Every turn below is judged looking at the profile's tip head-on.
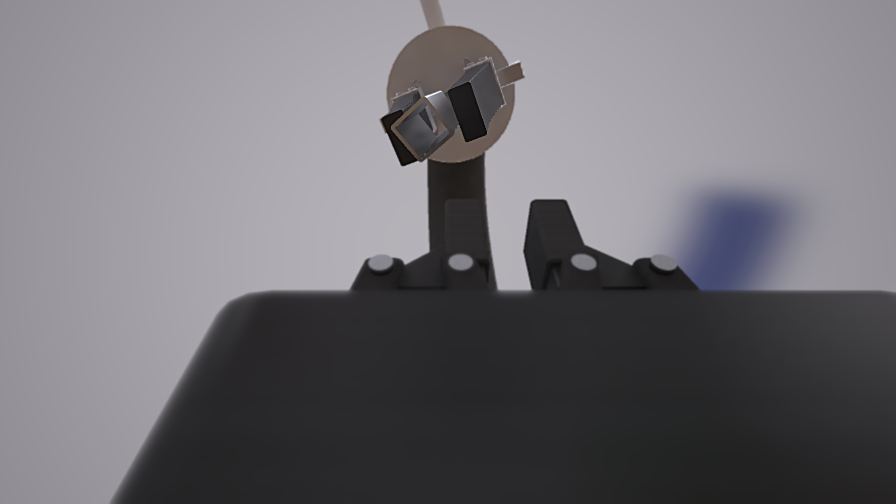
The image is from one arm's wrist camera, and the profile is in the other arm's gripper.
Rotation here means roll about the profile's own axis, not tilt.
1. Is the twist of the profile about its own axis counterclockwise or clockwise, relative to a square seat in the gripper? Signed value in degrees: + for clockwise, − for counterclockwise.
-20
